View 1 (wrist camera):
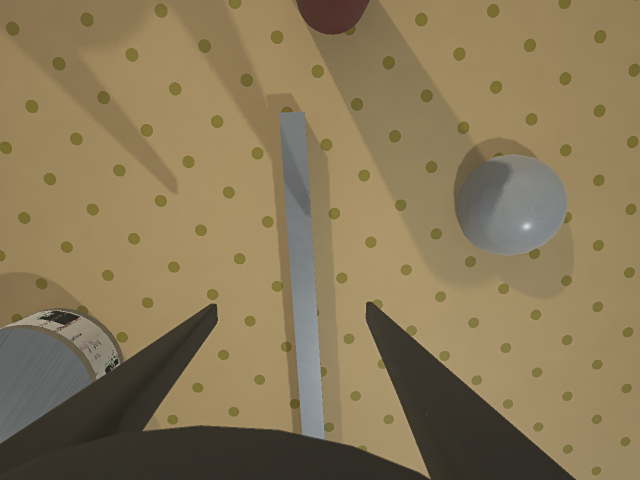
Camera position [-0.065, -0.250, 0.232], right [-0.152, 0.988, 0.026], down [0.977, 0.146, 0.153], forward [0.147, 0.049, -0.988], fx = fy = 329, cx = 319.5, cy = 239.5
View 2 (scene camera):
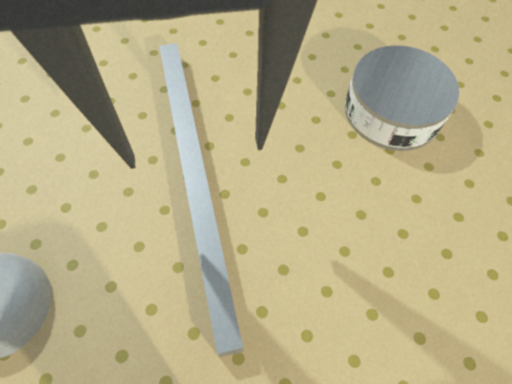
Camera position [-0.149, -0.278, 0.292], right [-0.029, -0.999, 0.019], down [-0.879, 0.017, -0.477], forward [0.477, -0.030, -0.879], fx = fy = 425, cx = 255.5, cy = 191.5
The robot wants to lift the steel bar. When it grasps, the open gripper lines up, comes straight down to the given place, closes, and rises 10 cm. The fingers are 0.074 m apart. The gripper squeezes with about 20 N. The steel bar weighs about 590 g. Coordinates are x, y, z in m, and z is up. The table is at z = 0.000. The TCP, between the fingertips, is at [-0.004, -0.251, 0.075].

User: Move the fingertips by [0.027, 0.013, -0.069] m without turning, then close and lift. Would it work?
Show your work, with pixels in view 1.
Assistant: Open fingertips: [258, 314] and [361, 313]
Their height above the table: 0.006 m
Way in: clear.
The fingers overlap it by 0.011 m from their tips.
Width at the pads: 0.016 m
Once gripped, the pads press on it head-on.
Weight: about 590 g
Center of mass: [305, 312], 0.002 m horizontally from the middle of where it's gripped
The pads can hold that.
Answer: Yes

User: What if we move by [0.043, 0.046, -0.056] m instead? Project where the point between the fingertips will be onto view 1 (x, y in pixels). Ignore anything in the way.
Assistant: [353, 348]

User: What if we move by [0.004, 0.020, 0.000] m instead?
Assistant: [329, 323]

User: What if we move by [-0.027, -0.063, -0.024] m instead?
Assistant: [187, 233]

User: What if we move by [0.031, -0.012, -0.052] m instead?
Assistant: [272, 324]
